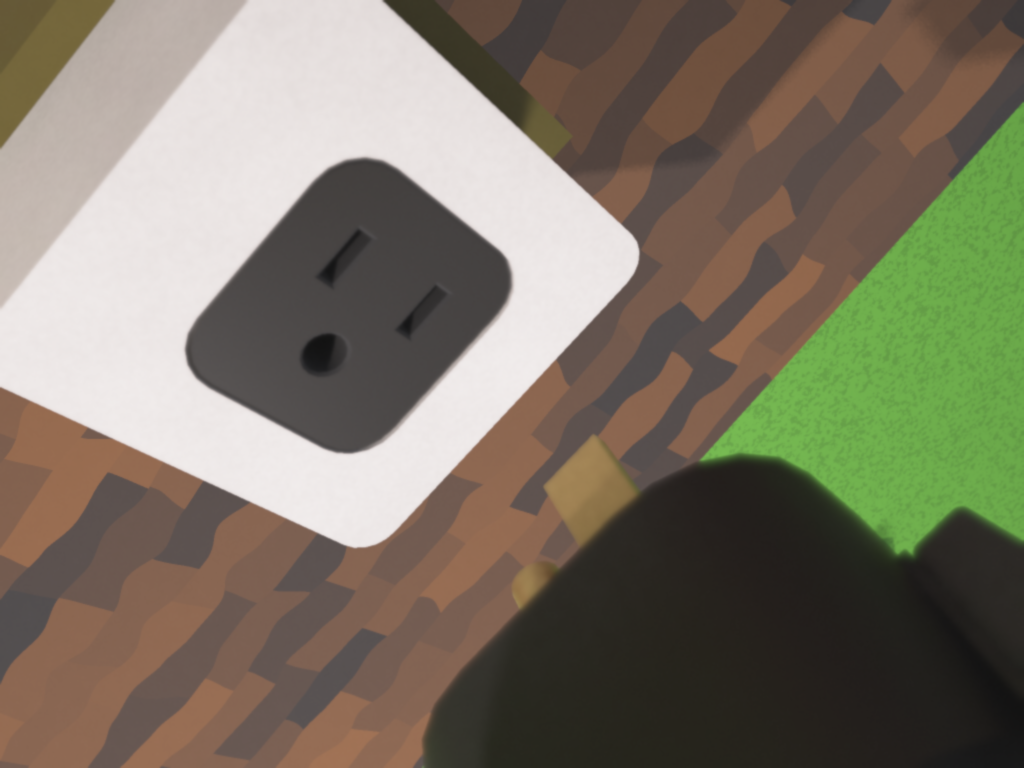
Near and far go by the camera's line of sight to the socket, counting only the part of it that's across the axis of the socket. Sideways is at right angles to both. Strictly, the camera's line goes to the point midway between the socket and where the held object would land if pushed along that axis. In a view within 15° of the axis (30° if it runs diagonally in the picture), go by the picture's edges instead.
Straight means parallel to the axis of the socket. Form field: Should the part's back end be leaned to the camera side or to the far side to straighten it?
The back end should be leaned 6° to the far side.
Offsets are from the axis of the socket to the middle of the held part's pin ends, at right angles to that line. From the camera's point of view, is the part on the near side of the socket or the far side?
The far side.
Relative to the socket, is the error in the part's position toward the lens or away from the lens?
Away from the lens
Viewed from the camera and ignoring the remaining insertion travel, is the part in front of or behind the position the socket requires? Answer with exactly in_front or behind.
behind
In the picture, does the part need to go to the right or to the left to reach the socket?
It needs to go to the left.
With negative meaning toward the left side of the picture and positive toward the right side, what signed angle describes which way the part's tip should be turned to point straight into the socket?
-2°
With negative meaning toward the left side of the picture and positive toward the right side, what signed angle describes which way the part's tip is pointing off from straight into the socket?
+2°
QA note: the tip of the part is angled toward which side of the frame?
Right
